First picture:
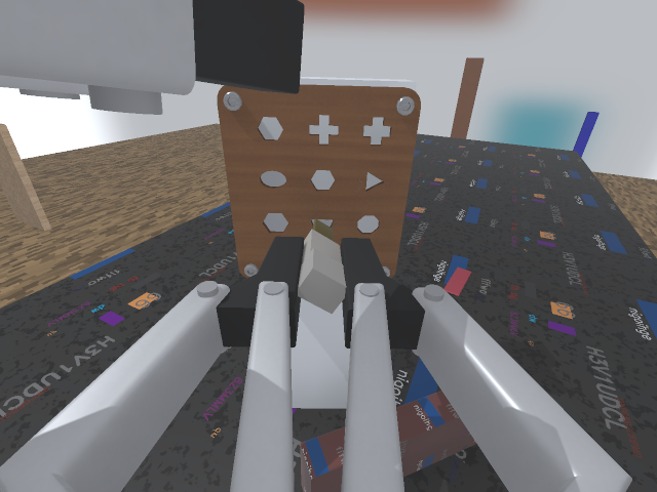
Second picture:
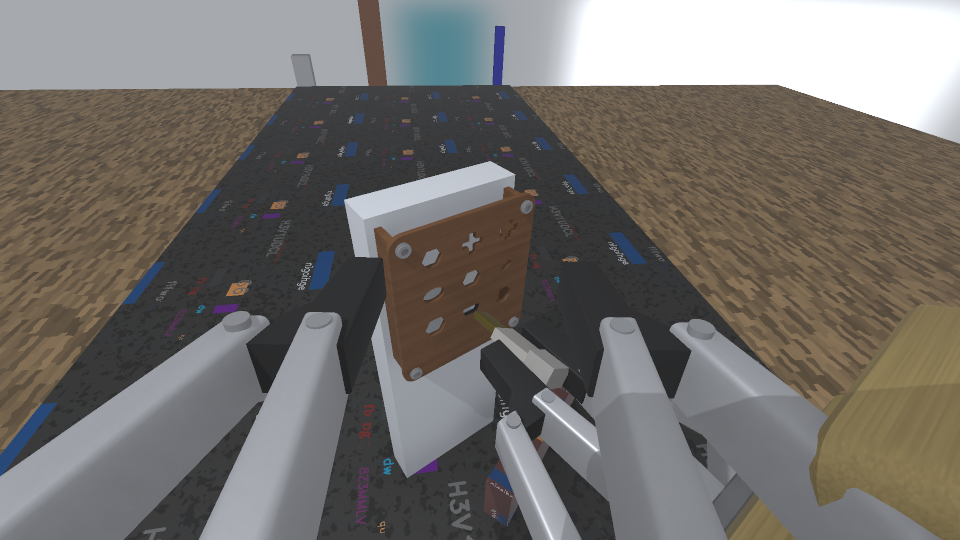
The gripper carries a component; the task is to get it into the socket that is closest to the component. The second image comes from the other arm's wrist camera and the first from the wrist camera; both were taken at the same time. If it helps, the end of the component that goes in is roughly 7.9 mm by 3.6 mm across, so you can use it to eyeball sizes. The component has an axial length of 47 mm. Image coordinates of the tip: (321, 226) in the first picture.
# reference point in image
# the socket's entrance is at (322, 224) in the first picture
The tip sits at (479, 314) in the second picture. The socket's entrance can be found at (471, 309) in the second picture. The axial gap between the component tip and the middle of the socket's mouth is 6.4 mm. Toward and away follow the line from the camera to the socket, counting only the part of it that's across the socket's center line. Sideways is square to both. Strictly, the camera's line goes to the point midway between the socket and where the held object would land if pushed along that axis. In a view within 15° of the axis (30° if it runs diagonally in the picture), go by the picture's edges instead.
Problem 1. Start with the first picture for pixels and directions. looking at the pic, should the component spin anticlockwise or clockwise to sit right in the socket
anticlockwise
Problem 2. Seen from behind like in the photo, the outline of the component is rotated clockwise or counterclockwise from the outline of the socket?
clockwise
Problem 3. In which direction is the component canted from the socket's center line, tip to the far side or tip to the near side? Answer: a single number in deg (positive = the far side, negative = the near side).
+6
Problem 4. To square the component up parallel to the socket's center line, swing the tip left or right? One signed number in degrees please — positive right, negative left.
+1
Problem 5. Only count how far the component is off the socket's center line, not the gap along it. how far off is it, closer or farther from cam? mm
closer, 2.1 mm
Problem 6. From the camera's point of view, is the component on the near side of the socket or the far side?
The near side.
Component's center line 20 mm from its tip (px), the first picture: (321, 248)
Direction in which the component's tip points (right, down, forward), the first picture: [-0.02, -0.40, 0.92]
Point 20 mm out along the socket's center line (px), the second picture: (498, 336)
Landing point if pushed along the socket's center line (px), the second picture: (470, 306)
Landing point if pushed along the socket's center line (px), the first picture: (321, 219)
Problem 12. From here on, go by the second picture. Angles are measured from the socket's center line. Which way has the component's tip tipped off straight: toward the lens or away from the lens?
Away from the lens, by 4°.
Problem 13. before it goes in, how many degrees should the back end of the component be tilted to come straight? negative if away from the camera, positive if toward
-4°
